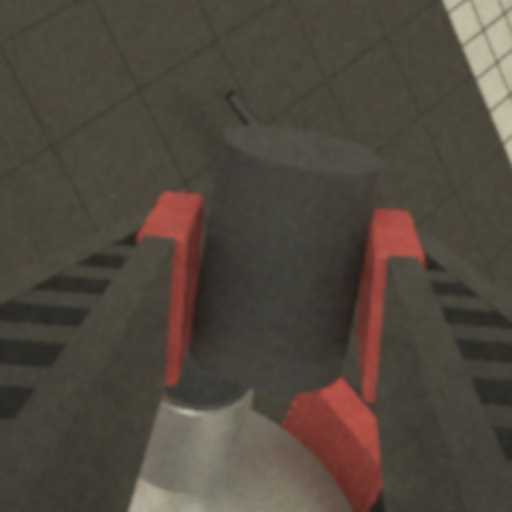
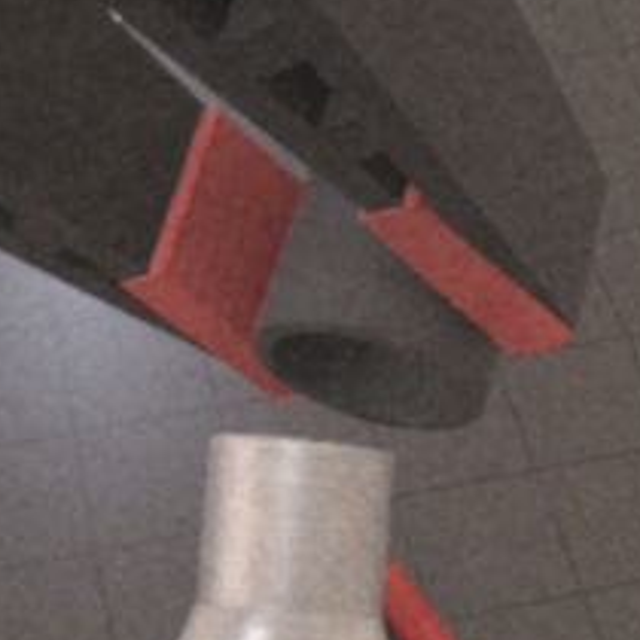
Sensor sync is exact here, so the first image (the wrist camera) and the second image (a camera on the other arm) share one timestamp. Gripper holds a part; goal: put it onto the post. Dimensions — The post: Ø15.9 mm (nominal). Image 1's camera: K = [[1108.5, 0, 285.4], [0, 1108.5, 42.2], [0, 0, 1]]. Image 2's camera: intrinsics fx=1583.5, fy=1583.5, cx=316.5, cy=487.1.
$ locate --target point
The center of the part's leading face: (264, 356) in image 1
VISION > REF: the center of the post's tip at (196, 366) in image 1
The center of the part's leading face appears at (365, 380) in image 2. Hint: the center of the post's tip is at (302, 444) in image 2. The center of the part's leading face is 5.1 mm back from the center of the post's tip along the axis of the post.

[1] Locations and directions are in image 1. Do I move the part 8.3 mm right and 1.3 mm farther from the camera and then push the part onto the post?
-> Not yet. That move goes the wrong way. Tilt the part's tail end 19 degrees closer to the camera, pivoting on its leading end. Shift the part 8.3 mm left and 1.3 mm farther from the camera. Then guide it straight on.
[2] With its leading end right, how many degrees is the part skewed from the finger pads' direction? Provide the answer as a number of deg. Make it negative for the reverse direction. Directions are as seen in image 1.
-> -6
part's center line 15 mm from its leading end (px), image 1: (286, 243)
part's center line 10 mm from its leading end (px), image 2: (400, 272)
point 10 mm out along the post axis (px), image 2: (312, 328)
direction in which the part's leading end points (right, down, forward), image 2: [-0.30, 0.91, -0.29]
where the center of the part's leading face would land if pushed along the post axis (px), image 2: (360, 442)
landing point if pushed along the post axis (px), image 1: (258, 386)
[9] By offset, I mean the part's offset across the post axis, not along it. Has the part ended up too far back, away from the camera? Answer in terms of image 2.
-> No
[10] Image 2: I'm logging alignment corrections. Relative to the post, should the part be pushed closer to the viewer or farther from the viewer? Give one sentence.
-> It should be pushed farther from the viewer.
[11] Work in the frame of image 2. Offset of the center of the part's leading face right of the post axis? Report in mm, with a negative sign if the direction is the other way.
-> 4.8
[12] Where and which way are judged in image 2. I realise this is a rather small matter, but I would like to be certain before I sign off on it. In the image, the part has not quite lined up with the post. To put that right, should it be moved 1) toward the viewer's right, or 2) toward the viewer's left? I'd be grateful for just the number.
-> 2
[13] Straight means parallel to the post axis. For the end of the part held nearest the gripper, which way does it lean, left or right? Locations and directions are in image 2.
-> right
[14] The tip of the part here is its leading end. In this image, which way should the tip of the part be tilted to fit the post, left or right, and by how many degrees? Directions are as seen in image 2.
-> Right, 13 degrees
